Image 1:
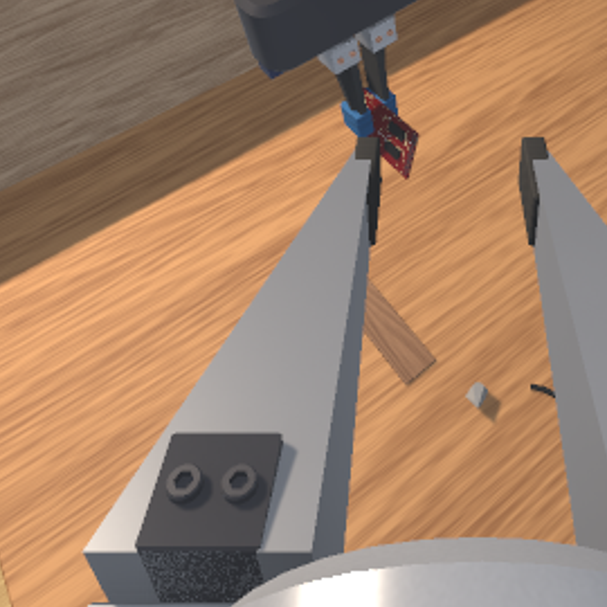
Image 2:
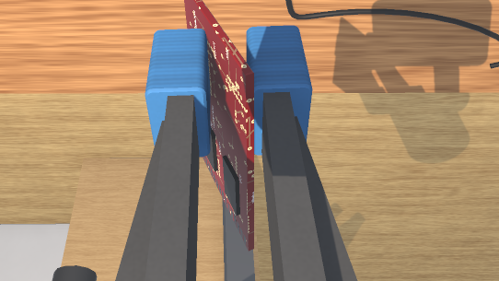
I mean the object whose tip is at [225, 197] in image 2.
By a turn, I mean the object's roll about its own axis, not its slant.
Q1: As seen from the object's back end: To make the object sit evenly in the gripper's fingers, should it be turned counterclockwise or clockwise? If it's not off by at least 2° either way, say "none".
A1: Clockwise
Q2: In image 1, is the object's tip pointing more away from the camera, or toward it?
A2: Toward
